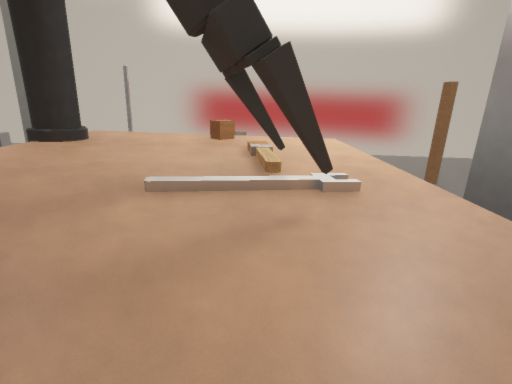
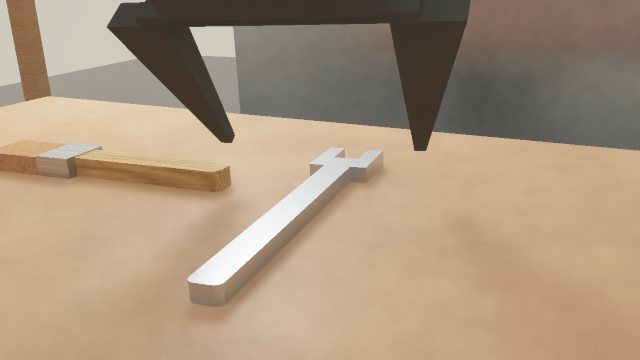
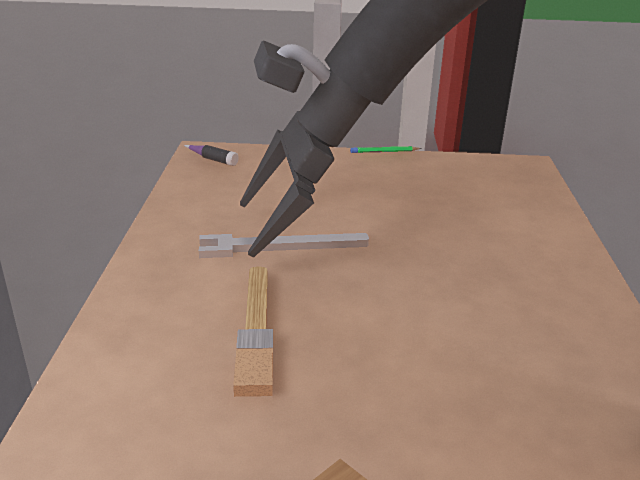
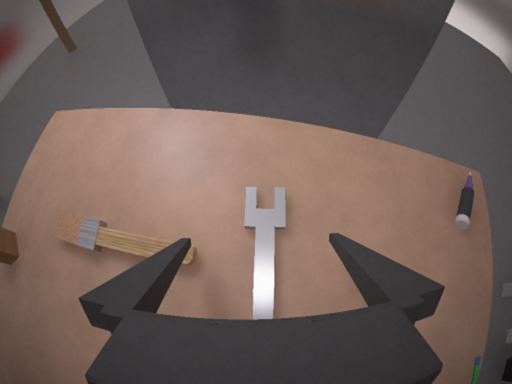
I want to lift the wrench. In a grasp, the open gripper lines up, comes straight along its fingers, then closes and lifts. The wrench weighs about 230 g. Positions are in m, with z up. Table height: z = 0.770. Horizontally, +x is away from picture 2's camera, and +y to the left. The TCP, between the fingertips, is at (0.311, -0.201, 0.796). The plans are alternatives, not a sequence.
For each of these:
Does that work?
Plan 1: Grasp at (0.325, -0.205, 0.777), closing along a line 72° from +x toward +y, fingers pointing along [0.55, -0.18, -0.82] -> Yes
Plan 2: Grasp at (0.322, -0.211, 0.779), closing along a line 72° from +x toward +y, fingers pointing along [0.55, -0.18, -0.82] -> Yes
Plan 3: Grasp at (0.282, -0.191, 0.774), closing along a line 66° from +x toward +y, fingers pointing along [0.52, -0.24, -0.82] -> Yes
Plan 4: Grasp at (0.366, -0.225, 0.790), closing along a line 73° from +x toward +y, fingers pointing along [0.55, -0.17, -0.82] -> No
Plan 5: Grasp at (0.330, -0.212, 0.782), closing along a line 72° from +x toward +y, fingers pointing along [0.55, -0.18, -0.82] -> No
